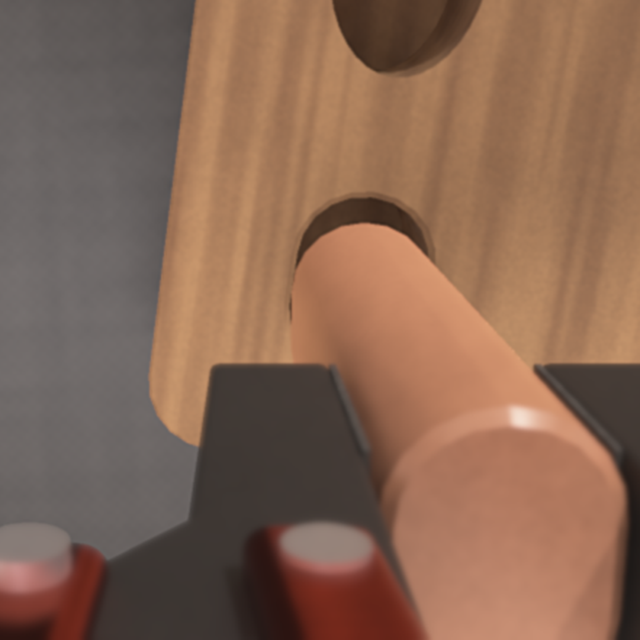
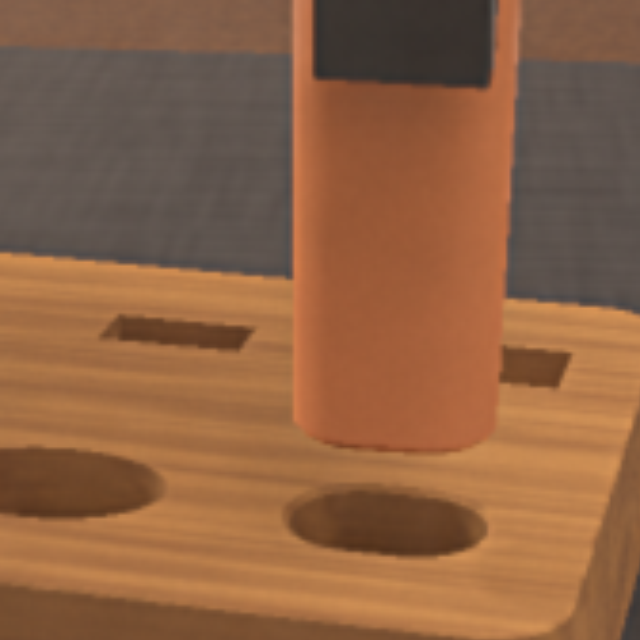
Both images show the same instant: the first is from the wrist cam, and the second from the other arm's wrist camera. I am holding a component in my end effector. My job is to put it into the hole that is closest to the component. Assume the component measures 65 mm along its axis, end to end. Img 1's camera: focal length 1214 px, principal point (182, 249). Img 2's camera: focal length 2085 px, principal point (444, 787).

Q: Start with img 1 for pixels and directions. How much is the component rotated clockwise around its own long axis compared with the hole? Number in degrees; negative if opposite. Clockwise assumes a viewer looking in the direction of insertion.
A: -7.1

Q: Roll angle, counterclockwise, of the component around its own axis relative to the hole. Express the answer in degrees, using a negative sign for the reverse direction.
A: +7.1

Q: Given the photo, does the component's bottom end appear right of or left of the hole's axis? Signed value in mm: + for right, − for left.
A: -1.4

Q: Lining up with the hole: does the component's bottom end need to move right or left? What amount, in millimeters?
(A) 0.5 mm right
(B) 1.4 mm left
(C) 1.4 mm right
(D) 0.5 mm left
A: C

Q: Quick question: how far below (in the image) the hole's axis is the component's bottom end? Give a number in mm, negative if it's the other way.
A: +0.8

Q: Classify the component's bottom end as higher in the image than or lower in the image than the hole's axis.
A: Lower

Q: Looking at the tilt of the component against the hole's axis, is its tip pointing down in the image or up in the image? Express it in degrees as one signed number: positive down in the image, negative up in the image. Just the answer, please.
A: -1.0

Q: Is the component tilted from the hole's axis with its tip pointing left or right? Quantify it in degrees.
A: Left, 0.9°

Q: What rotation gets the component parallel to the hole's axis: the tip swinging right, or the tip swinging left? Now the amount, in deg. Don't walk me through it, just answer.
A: Right, 0.9°

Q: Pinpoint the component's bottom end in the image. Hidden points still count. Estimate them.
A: (360, 316)

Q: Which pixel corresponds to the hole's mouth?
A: (359, 287)

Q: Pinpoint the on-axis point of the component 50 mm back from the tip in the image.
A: (451, 484)

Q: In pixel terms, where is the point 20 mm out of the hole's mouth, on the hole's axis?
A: (382, 327)

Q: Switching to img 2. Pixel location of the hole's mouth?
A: (388, 518)

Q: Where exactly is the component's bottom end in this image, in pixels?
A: (394, 426)

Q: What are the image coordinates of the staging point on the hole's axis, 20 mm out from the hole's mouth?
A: (389, 353)

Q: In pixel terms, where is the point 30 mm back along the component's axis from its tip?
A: (402, 156)

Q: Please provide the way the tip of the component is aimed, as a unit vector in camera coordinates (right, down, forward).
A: [-0.04, 0.85, 0.53]

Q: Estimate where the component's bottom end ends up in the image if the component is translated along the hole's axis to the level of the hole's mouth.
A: (393, 524)

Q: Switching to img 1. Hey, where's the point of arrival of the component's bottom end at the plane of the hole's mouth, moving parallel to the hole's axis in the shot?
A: (348, 293)

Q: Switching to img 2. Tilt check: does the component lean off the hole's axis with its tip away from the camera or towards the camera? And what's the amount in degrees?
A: Towards, 0.8°
